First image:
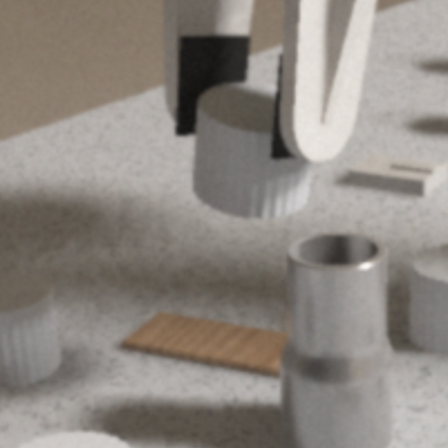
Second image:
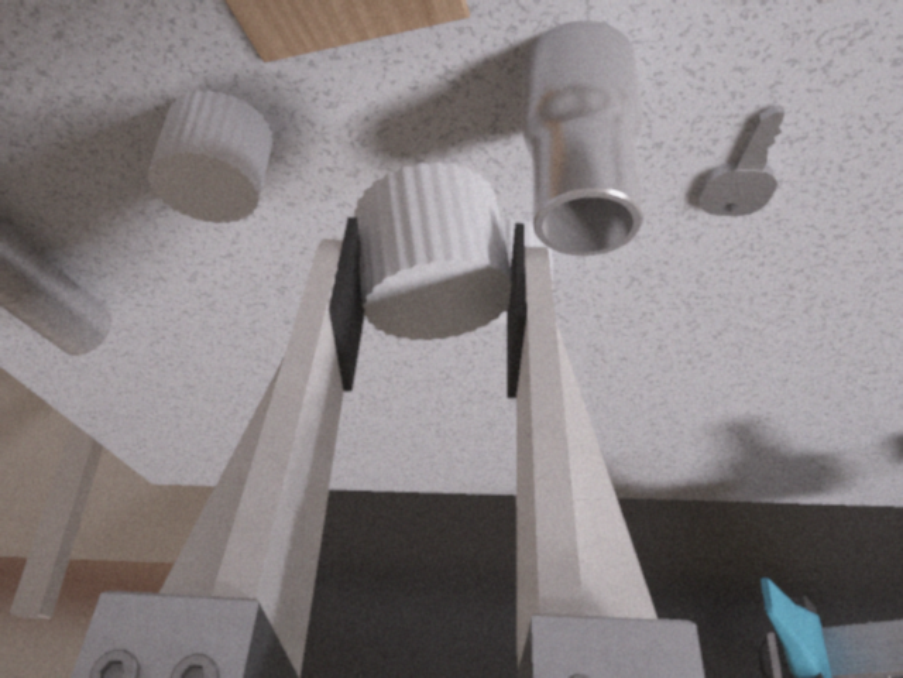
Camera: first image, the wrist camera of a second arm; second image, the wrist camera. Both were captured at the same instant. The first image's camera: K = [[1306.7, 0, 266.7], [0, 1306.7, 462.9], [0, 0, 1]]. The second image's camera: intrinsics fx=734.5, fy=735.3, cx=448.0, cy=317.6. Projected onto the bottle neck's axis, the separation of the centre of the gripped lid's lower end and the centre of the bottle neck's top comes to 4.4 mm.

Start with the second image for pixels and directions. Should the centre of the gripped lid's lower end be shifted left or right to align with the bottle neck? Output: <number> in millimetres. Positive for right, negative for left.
32
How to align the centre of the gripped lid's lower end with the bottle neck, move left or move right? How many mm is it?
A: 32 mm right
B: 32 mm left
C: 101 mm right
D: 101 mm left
A
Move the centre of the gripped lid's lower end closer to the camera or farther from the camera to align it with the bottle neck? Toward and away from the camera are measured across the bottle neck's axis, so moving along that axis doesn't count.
Farther
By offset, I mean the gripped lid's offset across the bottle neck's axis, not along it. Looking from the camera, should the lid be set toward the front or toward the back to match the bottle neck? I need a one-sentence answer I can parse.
It should be set toward the back.
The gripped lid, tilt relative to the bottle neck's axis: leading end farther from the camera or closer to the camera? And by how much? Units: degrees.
Closer, 2°
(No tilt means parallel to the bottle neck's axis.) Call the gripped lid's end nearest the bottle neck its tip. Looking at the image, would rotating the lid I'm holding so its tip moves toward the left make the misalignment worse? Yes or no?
Yes
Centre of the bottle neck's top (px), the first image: (336, 249)
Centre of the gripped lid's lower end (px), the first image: (250, 190)
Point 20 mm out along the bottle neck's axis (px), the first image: (336, 160)
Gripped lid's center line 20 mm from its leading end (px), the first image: (258, 111)
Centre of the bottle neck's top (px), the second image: (587, 225)
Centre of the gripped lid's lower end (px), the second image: (425, 211)
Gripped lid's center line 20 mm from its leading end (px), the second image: (439, 299)
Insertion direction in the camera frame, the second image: [0.05, -0.86, 0.51]
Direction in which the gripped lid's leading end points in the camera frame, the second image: [-0.14, -0.86, 0.49]
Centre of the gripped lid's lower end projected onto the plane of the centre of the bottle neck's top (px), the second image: (427, 193)
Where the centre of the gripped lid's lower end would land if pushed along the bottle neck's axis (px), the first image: (250, 208)
